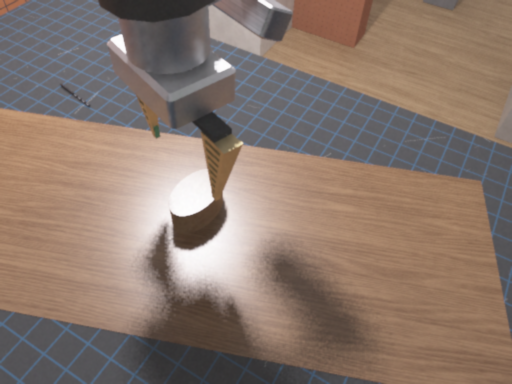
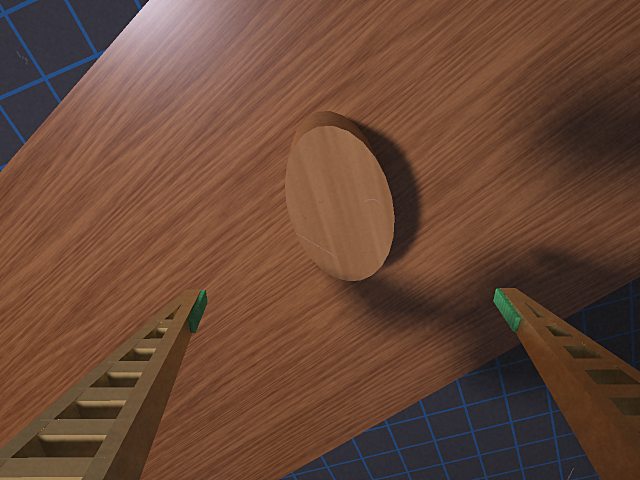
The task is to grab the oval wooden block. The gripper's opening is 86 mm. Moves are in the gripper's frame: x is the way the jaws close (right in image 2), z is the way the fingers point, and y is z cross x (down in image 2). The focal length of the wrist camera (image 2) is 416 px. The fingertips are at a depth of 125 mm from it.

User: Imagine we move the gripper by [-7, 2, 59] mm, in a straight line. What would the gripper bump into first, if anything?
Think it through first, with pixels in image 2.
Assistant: Path of the gripper's tip: [350, 295] to [325, 221]
Height above the table: 73 mm to 15 mm
Nothing is in the way.
Answer: Nothing
